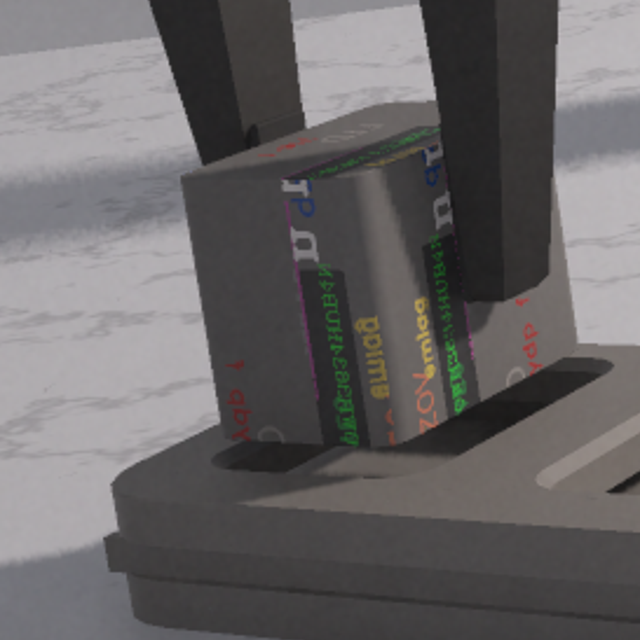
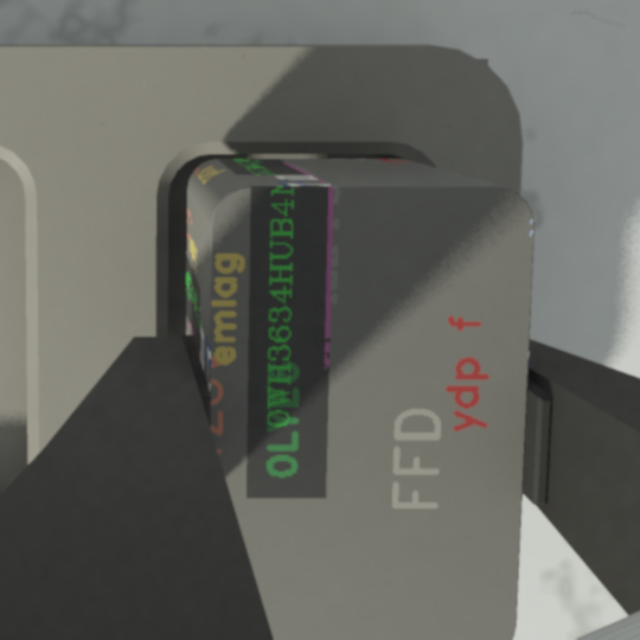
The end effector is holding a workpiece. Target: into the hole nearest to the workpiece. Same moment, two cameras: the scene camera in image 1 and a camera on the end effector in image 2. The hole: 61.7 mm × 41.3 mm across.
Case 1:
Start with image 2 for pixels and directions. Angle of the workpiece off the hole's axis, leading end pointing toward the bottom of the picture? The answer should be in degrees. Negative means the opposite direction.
0
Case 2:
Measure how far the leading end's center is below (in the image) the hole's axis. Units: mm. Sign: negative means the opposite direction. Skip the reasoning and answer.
-1.8
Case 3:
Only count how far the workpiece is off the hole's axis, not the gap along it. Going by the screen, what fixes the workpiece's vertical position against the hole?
Bring it lower
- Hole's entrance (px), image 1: (417, 411)
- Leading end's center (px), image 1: (405, 390)
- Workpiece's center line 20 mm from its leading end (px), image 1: (388, 275)
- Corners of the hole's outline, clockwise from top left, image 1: (205, 464), (424, 355), (617, 362), (410, 476)
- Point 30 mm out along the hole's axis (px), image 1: (391, 239)
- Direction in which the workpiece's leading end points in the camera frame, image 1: [0.13, 0.97, 0.19]
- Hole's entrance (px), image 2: (297, 347)
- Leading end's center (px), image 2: (305, 343)
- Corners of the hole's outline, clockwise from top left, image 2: (169, 154), (433, 154), (420, 533), (167, 533)
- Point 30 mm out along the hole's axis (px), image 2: (333, 401)
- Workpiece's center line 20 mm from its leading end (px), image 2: (329, 377)
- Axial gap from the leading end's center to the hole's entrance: 4.2 mm
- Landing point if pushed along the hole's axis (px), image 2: (300, 336)
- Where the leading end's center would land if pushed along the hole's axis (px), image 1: (409, 414)
